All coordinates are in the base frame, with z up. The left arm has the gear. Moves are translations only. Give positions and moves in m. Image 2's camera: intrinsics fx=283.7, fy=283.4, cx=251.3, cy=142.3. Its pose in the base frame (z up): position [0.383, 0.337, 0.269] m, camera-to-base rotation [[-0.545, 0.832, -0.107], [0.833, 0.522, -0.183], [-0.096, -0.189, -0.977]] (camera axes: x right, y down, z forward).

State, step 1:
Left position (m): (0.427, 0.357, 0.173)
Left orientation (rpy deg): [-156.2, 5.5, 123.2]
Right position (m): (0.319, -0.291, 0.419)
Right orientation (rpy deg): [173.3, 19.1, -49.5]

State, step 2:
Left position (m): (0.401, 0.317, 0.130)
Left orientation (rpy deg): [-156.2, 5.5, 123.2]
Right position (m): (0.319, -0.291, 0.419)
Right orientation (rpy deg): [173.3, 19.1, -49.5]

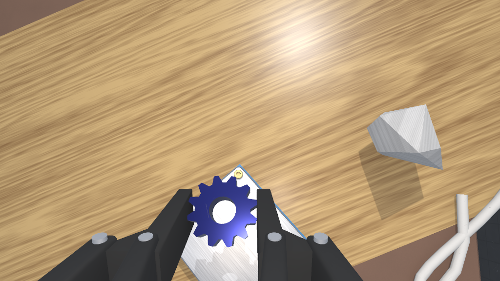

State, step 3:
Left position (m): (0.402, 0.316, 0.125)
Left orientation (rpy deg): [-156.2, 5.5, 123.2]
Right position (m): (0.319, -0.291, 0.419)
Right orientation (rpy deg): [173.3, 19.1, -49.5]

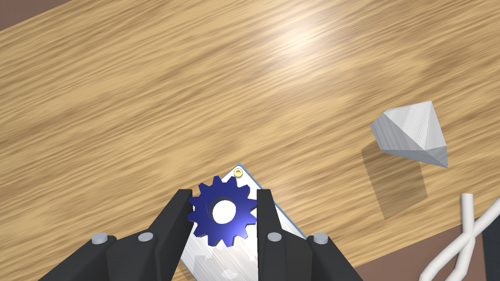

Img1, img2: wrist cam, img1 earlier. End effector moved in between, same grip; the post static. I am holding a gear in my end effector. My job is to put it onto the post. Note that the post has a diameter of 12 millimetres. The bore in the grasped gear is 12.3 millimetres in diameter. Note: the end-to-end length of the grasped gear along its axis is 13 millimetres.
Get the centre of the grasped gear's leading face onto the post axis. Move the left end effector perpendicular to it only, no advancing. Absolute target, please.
(0.399, 0.319, 0.124)
